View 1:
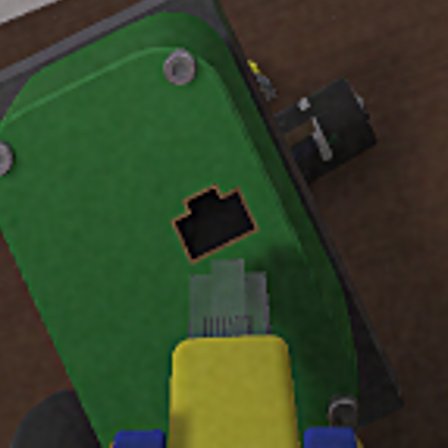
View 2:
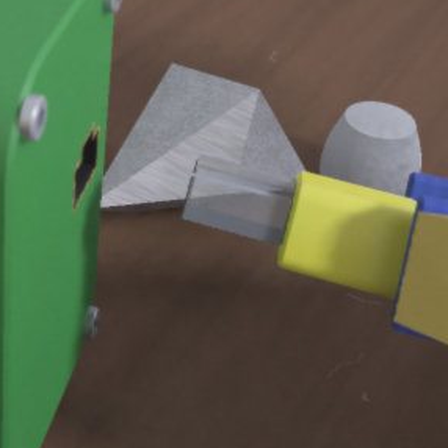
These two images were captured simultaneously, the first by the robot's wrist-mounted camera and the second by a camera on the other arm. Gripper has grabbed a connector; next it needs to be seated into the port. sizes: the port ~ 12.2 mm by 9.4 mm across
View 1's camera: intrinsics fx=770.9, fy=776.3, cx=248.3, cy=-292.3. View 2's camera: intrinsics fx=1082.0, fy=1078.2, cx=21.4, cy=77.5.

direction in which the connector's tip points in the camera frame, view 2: [-0.94, -0.24, 0.23]
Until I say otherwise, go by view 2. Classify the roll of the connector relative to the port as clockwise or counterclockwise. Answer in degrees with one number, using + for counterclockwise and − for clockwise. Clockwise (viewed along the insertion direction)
-26
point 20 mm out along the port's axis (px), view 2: (214,196)
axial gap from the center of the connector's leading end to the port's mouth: 16 mm
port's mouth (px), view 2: (86,168)
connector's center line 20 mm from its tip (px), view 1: (231,415)
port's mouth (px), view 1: (214,225)
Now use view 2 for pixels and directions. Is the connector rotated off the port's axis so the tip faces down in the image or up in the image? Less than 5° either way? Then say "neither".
neither
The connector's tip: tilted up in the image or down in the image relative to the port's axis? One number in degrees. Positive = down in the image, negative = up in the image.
-3
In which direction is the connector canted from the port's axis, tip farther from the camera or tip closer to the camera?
closer
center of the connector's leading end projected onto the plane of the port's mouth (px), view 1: (229,227)
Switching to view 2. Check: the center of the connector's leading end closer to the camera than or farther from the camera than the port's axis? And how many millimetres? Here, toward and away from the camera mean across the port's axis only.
farther, 3 mm
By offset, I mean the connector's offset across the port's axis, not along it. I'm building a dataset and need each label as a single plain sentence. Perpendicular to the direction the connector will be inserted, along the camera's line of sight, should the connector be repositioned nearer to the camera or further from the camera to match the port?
It should be repositioned nearer to the camera.
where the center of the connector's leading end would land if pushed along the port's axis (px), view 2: (89,168)
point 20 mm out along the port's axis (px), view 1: (210,310)
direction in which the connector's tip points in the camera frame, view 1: [-0.06, -0.03, 1.00]
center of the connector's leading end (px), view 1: (227,293)
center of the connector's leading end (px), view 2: (189,190)
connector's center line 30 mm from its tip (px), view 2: (390,244)
